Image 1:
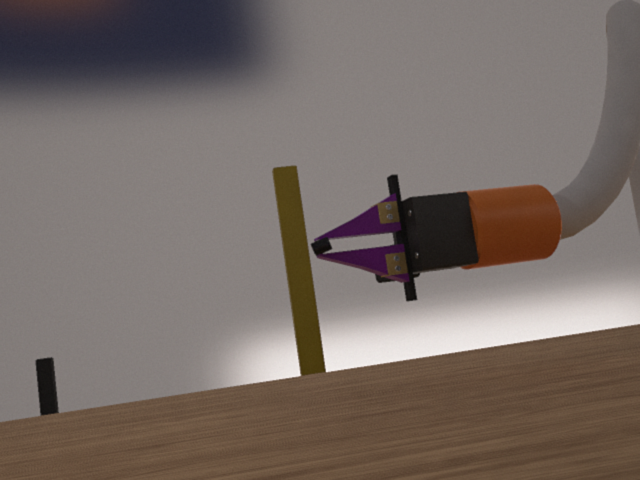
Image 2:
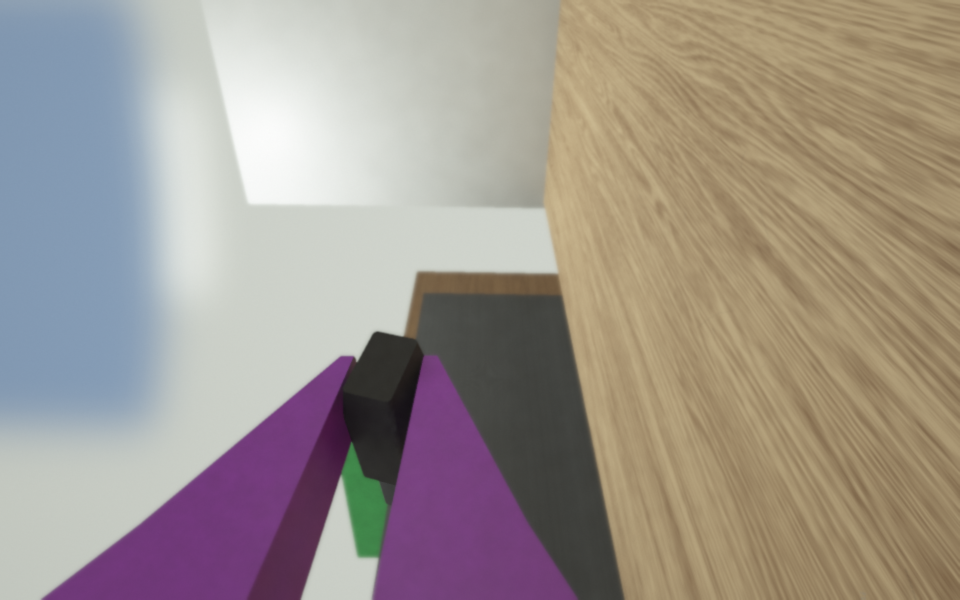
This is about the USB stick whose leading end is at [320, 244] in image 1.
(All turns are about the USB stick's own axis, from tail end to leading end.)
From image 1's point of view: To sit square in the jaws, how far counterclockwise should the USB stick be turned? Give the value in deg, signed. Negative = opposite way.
-15

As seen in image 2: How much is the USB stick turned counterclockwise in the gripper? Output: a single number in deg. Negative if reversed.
-15

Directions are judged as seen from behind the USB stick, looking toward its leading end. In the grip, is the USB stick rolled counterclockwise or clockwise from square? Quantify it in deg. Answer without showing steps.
clockwise, 15 deg

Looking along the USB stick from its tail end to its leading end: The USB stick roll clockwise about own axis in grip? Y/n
yes

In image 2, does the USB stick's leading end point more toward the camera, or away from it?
away
